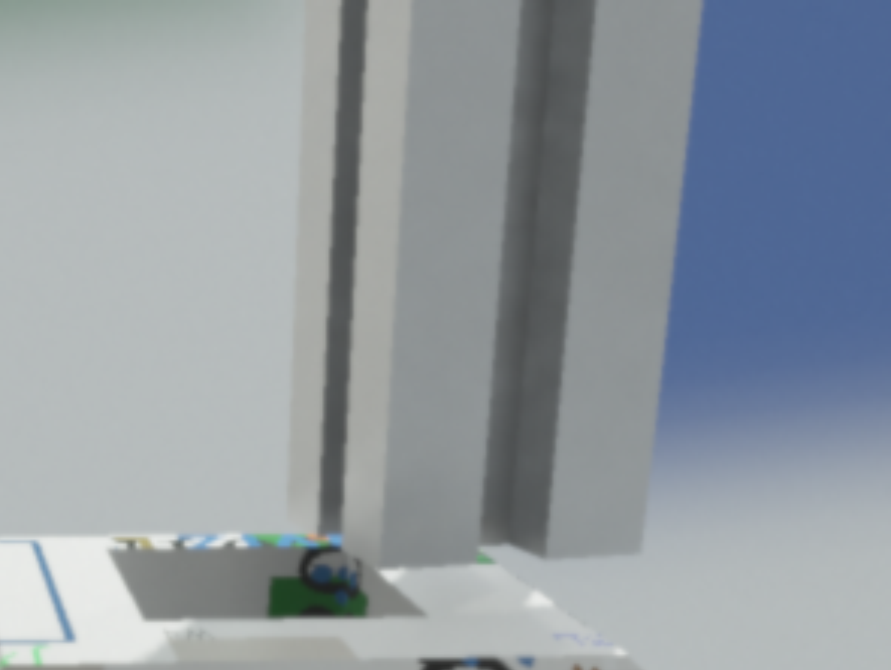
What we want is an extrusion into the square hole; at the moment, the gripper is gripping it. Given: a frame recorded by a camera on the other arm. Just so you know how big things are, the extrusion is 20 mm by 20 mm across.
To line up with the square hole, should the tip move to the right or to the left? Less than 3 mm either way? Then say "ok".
Left
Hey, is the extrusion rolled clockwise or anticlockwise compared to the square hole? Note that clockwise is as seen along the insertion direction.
Anticlockwise
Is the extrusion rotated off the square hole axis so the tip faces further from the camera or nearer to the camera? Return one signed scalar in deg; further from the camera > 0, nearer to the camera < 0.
-2
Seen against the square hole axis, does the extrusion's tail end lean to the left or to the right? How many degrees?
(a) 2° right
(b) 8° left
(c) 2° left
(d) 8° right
c
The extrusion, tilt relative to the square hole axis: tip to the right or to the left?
Right
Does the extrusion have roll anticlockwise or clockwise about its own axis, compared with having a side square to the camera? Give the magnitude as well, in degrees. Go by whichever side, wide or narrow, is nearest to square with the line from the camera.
25° anticlockwise
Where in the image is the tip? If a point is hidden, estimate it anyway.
x=451, y=535
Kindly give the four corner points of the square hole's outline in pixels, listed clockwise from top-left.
x=105, y=548, x=349, y=545, x=429, y=617, x=143, y=621
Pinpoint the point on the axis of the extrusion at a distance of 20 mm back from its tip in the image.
x=470, y=272
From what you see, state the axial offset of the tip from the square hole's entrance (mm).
3.6
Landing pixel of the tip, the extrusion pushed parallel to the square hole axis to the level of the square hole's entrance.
x=446, y=580
